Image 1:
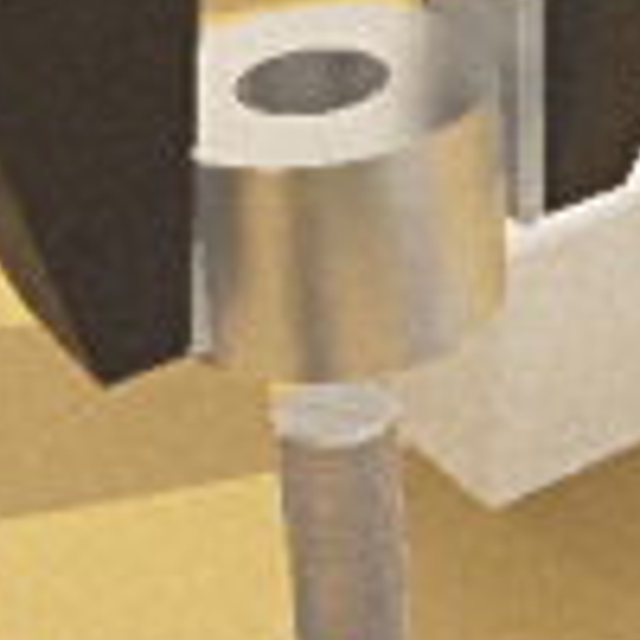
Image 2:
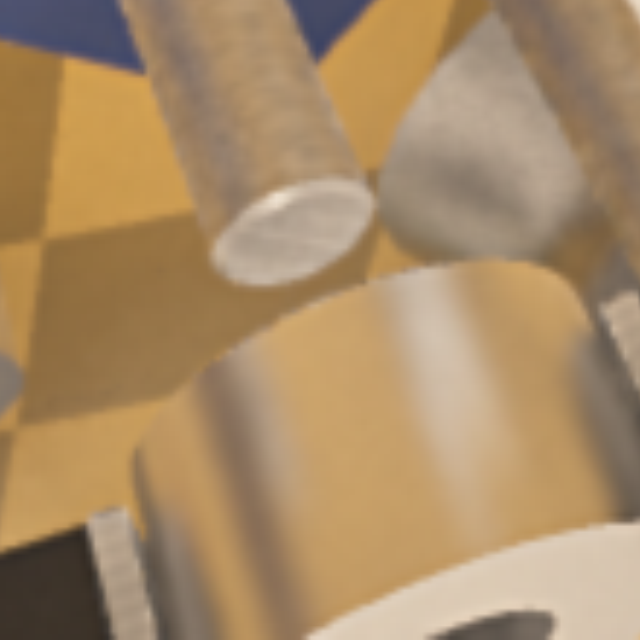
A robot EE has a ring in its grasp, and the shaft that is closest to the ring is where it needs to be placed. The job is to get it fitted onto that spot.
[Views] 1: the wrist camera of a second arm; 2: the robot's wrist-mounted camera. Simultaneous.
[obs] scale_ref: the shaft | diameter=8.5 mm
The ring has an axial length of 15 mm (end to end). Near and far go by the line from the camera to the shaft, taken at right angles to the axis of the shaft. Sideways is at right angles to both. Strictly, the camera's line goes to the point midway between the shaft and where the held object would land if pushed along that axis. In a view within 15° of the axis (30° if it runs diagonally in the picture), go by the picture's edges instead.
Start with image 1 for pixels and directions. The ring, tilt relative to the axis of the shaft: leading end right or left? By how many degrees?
1 deg right
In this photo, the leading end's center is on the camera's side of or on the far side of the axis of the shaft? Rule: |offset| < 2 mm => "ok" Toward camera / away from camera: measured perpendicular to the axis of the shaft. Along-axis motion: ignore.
ok
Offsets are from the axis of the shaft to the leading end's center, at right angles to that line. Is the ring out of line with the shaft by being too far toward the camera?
Yes
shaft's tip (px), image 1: (333, 403)
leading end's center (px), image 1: (334, 293)
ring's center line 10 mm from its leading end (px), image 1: (319, 153)
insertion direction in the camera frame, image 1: [0.09, 0.76, 0.64]
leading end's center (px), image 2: (359, 405)
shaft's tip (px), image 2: (297, 240)
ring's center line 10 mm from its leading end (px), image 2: (420, 577)
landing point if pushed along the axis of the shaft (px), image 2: (302, 253)
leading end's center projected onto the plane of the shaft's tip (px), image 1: (344, 413)
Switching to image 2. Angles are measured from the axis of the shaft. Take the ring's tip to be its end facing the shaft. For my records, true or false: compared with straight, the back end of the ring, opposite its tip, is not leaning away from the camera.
True
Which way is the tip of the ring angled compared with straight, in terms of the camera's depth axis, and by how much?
Away from the camera, 3°
